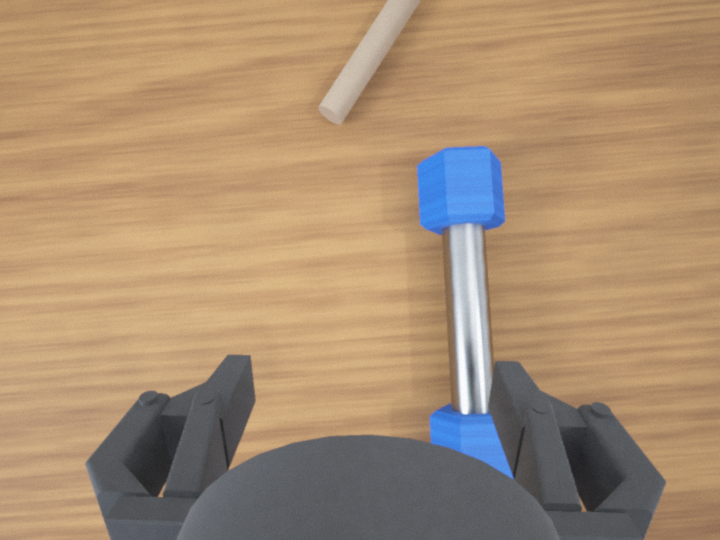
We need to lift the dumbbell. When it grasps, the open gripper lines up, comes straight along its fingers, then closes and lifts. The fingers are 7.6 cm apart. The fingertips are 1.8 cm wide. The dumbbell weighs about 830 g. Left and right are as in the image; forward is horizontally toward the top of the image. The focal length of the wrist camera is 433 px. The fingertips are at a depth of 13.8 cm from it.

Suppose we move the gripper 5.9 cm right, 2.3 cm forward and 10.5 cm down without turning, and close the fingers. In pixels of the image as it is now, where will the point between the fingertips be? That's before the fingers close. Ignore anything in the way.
(476, 313)

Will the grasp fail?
No

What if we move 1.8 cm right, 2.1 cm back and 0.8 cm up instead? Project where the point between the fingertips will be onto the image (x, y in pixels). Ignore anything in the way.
(431, 460)

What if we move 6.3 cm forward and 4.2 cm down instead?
(371, 218)
